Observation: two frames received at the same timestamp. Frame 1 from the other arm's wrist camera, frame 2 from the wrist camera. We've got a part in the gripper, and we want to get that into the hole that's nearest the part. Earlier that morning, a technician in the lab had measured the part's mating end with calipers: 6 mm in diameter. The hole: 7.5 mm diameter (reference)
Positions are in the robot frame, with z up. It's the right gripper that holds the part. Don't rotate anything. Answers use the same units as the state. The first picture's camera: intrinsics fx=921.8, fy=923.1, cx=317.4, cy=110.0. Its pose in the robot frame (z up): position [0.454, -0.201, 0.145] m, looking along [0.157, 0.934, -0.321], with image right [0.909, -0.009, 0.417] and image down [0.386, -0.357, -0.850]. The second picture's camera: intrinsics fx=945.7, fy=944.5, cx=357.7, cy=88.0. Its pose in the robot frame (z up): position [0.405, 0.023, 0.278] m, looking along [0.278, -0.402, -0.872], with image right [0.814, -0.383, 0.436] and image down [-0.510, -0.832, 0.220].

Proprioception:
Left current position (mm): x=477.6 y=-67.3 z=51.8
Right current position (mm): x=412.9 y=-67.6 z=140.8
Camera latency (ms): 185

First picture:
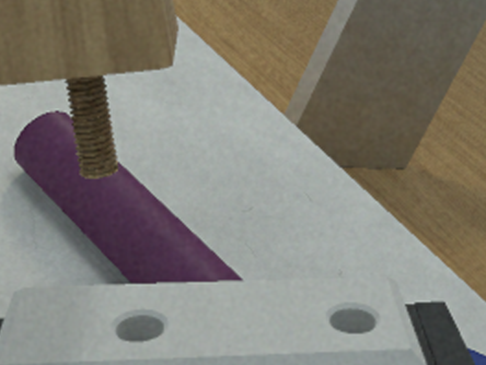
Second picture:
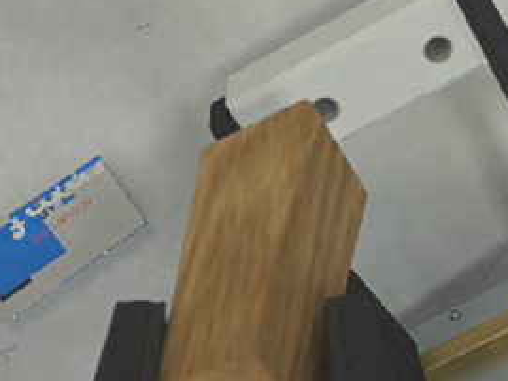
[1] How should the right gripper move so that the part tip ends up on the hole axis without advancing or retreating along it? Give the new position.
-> x=419.0 y=-74.9 z=143.4
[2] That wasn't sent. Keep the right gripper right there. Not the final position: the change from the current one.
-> x=0.0 y=0.0 z=0.0
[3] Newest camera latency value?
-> 185 ms
